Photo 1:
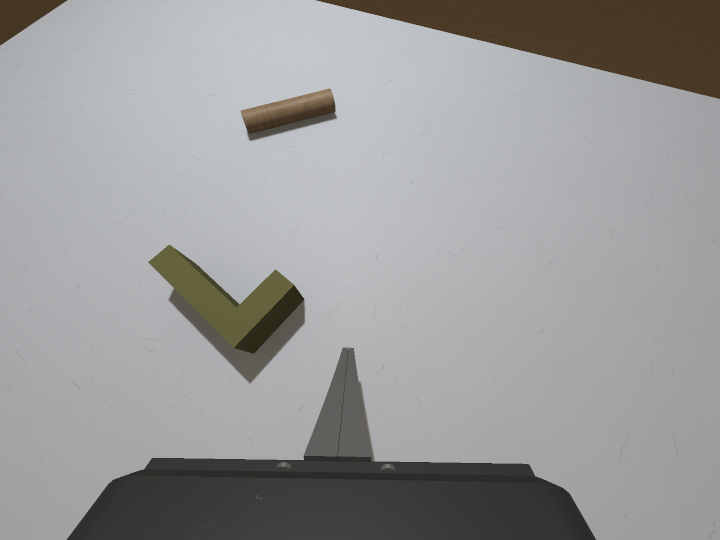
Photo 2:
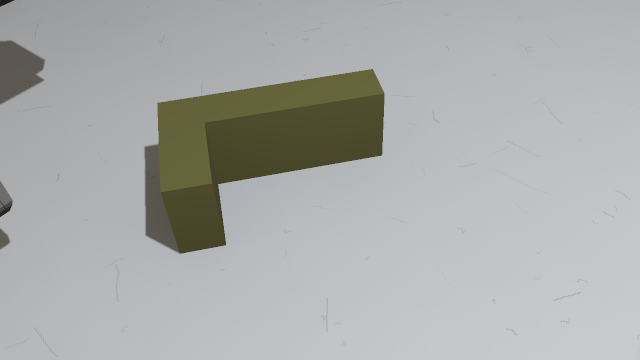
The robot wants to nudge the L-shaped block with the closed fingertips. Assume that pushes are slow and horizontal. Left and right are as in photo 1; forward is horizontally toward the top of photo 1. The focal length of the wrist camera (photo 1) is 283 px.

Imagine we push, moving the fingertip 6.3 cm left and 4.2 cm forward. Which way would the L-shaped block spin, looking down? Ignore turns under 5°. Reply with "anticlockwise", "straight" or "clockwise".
anticlockwise

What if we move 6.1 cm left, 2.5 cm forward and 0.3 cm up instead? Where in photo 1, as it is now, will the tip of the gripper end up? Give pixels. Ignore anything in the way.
[244, 311]

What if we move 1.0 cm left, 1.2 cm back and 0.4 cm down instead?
[331, 378]

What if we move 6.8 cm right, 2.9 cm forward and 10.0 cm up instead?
[582, 206]
